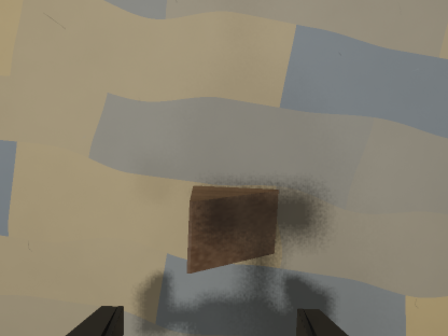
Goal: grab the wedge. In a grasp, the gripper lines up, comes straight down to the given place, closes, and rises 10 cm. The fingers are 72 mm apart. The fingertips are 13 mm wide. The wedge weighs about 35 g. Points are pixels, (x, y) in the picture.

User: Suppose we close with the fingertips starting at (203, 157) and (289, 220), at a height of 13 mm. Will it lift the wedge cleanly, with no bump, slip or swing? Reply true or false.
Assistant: false
